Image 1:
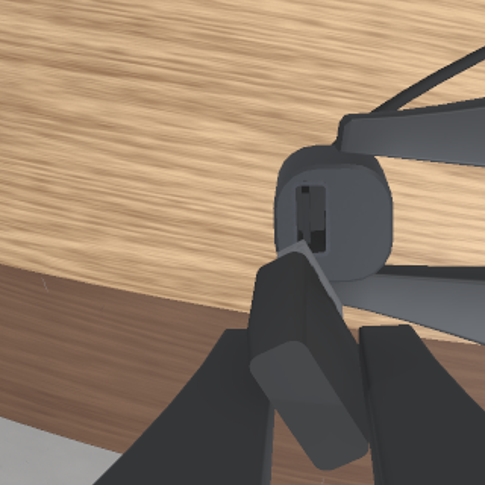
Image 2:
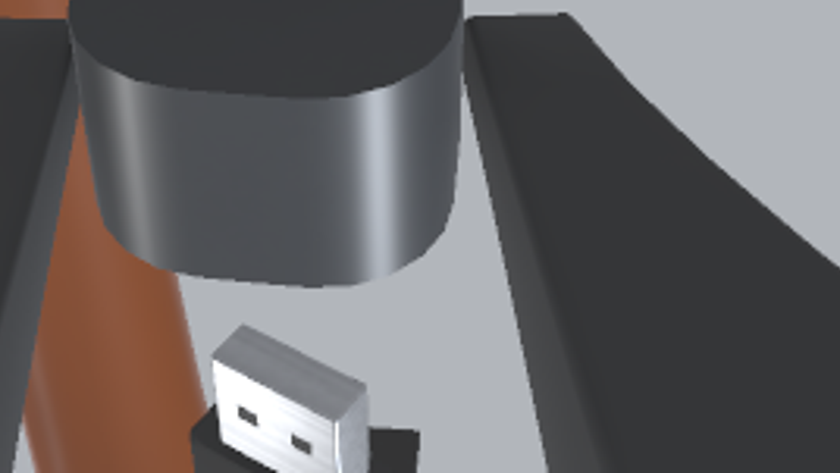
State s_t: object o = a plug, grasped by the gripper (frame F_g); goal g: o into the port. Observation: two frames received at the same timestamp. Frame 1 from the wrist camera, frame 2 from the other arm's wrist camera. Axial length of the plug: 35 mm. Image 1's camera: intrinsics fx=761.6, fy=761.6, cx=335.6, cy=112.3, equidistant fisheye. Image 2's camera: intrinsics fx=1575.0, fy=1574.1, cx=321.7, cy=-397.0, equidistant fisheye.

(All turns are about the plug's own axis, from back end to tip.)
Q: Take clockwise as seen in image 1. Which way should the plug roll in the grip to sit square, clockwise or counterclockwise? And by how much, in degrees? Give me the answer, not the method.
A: clockwise, 27°

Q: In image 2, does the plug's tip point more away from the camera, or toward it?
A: toward

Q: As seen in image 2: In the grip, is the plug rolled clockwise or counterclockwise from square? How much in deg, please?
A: clockwise, 27°
